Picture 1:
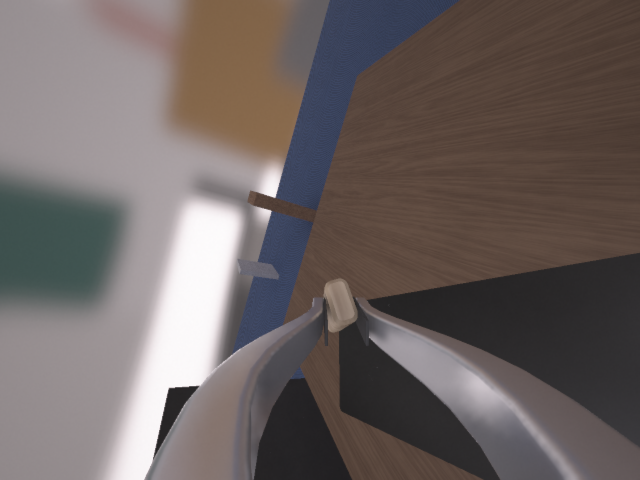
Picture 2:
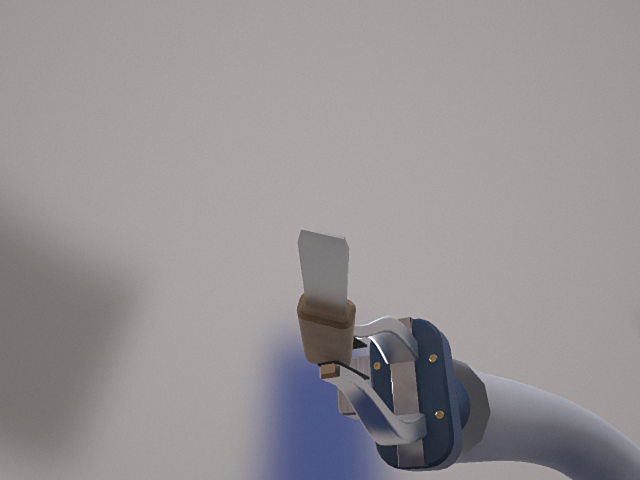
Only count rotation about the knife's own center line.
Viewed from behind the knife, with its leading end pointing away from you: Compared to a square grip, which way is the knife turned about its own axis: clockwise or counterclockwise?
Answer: counterclockwise

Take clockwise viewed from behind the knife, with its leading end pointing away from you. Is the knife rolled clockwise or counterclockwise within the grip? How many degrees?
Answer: counterclockwise, 17 degrees
